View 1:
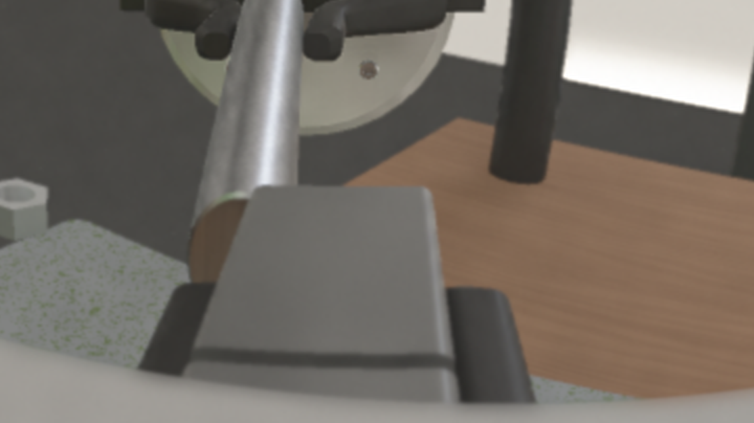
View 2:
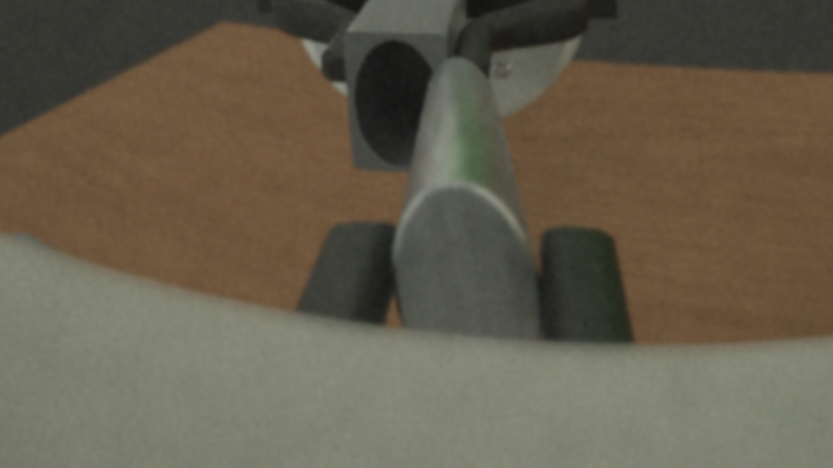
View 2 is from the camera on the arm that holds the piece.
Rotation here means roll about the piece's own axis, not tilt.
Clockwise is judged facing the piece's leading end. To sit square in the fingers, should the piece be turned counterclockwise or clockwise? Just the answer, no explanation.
counterclockwise
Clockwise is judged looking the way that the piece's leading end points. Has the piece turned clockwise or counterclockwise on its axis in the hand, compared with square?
counterclockwise
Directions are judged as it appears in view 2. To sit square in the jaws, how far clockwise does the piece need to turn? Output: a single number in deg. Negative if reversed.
9
